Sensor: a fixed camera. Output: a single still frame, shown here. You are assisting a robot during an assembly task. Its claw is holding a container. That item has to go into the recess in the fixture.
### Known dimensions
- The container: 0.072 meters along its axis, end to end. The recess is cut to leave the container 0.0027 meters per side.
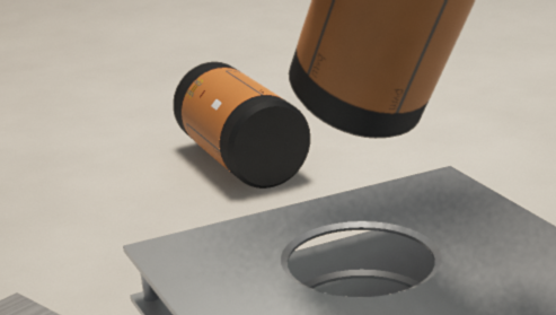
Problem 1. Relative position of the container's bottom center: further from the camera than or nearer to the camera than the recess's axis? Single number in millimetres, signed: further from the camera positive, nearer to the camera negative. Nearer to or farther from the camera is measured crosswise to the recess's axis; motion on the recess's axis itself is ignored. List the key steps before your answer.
Bottom at (353, 96), recess at (361, 256)
Gap along the axis ≈ 49.8 mm
Pushed straight in, it lands at (355, 249)
Its miss has a component of 6.9 px further from the camera
Scale that way ≈ 1.49 px/mm
Offset = 6.9 / 1.49 = 4.6 mm
Answer: 4.6

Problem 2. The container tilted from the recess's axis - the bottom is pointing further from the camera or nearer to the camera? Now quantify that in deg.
17 deg further

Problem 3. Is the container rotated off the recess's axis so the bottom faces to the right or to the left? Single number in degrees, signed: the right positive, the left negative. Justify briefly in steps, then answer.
Bottom at (353, 96)
20 mm back along its center line: (376, 39)
If it were straight, that would be at (353, 27)
The difference has a component of 23.3 px to the right
At about 3.61 px/mm, that's 23.3 / 3.61 = 6.5 mm
Its back end leans asin(6.5 / 20) = 19° that way, so its bottom points to the left
Answer: -19

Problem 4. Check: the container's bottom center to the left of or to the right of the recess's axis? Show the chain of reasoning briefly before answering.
Bottom at (353, 96), recess at (361, 256)
Gap along the axis ≈ 49.8 mm
Pushed straight in, it lands at (355, 249)
Its miss has a component of 5.1 px to the left
Scale that way ≈ 3.21 px/mm
Offset = 5.1 / 3.21 = 1.6 mm
Answer: Left
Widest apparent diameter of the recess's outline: 148 px
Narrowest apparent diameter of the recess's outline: 69 px
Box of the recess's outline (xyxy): [287, 224, 434, 293]
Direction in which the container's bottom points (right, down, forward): [-0.30, 0.67, 0.68]
